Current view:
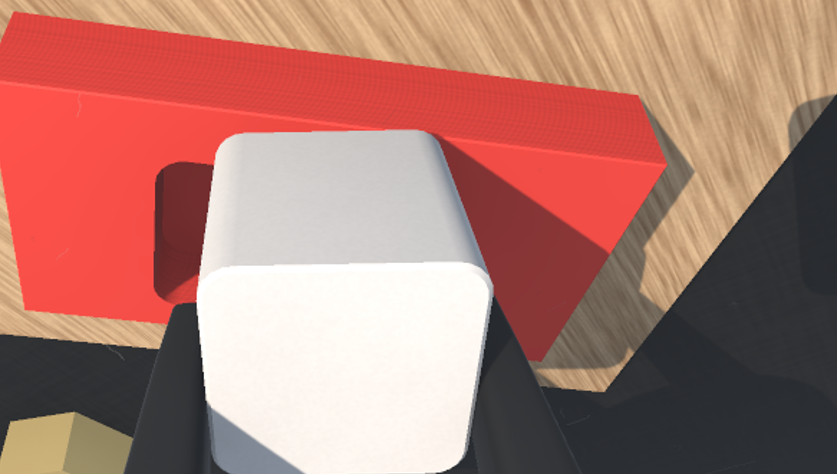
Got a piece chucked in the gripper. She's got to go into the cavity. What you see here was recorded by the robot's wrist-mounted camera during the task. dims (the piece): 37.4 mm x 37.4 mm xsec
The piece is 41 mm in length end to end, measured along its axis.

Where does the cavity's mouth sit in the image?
(255, 248)

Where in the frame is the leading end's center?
(327, 230)

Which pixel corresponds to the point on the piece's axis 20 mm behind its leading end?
(333, 295)

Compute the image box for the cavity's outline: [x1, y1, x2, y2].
[153, 157, 375, 321]

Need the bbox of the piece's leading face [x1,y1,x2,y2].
[217, 131, 440, 315]

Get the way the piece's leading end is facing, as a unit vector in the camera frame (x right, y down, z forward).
[-0.01, -0.60, 0.80]

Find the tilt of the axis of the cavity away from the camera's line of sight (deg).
46

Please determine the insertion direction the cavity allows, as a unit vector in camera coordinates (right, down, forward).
[0.02, -0.78, 0.63]

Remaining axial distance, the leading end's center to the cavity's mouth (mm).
6.8 mm

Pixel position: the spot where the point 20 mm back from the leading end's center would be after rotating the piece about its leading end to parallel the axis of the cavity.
(329, 318)

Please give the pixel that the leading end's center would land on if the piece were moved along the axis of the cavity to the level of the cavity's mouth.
(326, 204)

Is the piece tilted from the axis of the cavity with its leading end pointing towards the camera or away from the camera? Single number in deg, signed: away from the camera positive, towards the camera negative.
+14

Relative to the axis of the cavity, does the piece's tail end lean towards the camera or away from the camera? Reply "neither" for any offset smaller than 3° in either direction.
towards

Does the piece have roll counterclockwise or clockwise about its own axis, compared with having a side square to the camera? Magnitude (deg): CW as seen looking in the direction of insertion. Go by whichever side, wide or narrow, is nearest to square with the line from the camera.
6° clockwise

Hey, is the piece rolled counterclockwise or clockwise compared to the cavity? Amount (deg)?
9° counterclockwise

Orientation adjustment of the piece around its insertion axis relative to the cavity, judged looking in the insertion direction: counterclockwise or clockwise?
clockwise

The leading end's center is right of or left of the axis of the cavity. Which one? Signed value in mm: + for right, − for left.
+13.1

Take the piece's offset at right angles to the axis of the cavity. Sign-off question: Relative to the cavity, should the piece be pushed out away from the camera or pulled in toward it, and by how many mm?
Out away from the camera, 11.8 mm

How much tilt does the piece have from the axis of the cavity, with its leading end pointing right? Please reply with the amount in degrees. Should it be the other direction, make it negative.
-1

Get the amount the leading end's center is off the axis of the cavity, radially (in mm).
17.6
